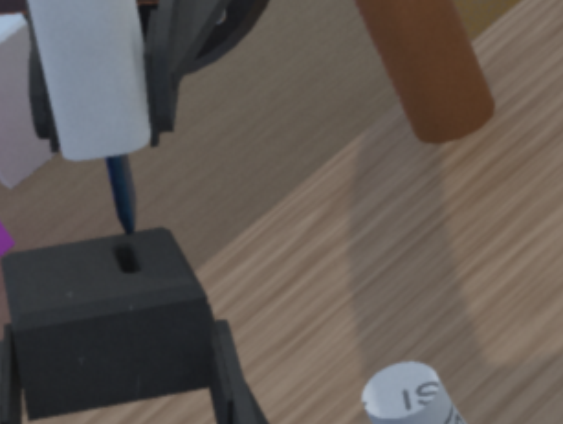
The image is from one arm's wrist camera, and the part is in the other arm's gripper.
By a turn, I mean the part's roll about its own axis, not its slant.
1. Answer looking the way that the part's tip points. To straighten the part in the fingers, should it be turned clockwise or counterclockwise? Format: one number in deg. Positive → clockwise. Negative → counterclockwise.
0
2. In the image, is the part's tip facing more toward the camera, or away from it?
Away
